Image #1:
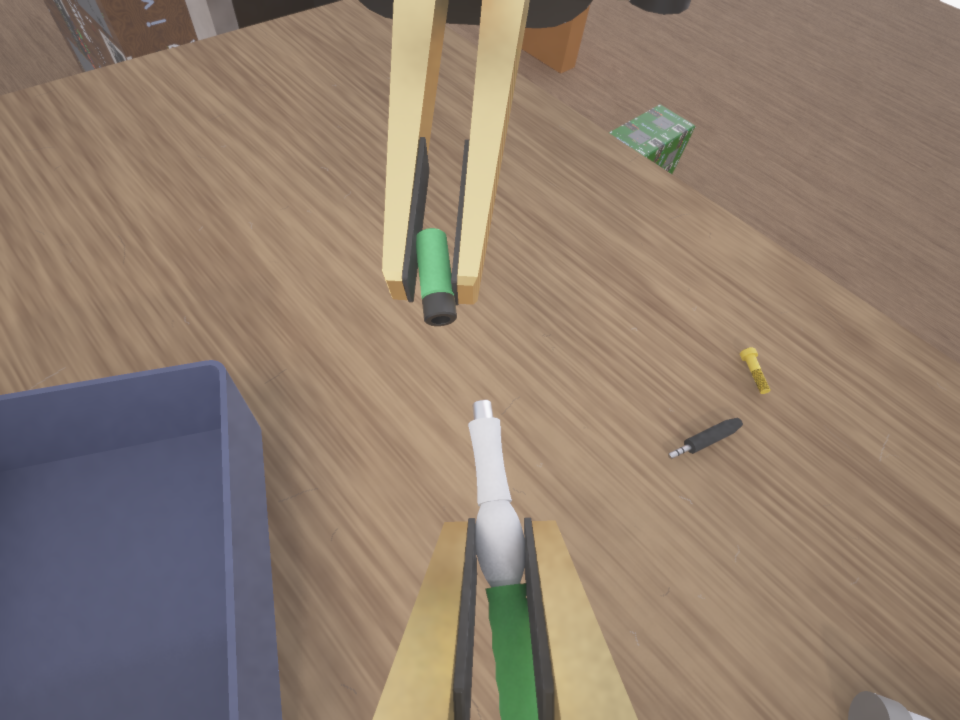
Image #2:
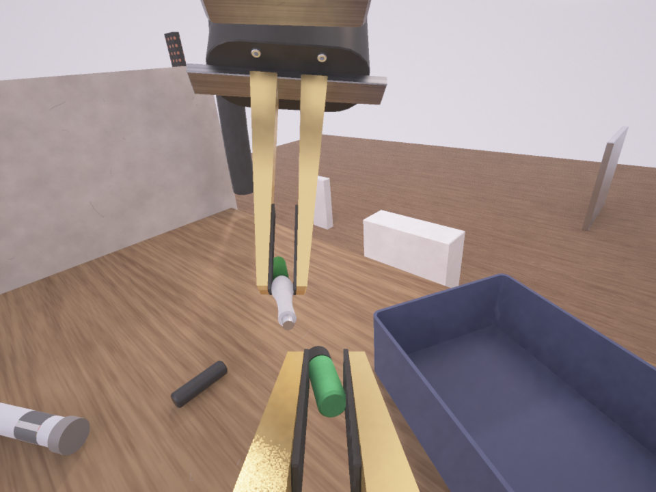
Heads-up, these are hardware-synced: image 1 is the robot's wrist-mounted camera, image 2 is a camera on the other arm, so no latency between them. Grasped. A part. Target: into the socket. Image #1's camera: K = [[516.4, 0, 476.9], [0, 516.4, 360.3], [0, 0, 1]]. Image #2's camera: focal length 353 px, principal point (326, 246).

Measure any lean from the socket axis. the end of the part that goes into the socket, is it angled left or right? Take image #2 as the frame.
left

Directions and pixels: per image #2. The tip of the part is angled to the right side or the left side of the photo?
It is angled to the left side.

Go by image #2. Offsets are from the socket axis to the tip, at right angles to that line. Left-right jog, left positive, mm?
-6.6 mm

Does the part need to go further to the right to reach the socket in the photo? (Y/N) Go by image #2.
Y

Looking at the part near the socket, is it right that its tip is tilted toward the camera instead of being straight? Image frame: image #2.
No

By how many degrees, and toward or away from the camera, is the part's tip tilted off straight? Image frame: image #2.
6 degrees, away from the camera.

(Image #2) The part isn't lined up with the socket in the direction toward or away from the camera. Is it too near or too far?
Too near

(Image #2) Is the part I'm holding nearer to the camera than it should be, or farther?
It's nearer than it should be.
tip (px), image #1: (481, 403)
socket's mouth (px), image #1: (440, 320)
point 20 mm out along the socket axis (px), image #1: (450, 399)
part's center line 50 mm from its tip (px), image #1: (514, 652)
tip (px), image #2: (288, 325)
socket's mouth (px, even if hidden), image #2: (316, 356)
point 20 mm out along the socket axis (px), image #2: (307, 328)
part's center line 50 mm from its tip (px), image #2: (279, 271)
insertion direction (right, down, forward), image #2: [0.20, 0.23, -0.95]
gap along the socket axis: 22.2 mm
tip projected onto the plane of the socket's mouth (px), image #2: (295, 356)
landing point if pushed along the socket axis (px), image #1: (469, 315)
